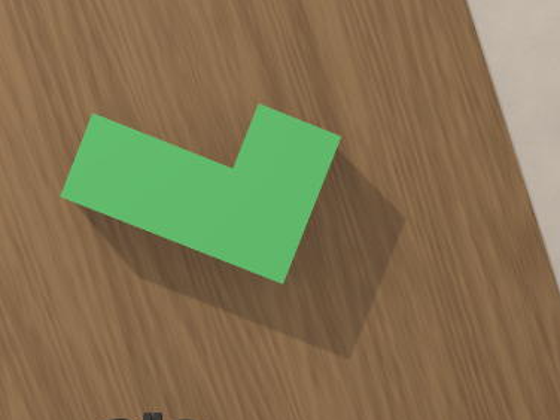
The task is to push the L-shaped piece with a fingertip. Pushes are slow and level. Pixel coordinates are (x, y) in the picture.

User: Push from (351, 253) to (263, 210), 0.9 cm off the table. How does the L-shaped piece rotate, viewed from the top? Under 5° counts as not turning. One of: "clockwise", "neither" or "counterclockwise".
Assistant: neither
